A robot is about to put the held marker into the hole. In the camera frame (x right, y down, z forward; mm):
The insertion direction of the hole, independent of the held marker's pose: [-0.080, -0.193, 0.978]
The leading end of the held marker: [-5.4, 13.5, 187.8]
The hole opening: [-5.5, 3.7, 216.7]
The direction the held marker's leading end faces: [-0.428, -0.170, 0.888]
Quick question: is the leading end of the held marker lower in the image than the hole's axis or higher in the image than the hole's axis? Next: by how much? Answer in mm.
Lower, 4.0 mm
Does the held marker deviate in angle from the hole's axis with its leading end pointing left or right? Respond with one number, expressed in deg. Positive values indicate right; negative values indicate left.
-20.7
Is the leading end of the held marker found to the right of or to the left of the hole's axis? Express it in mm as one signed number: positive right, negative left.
-2.3
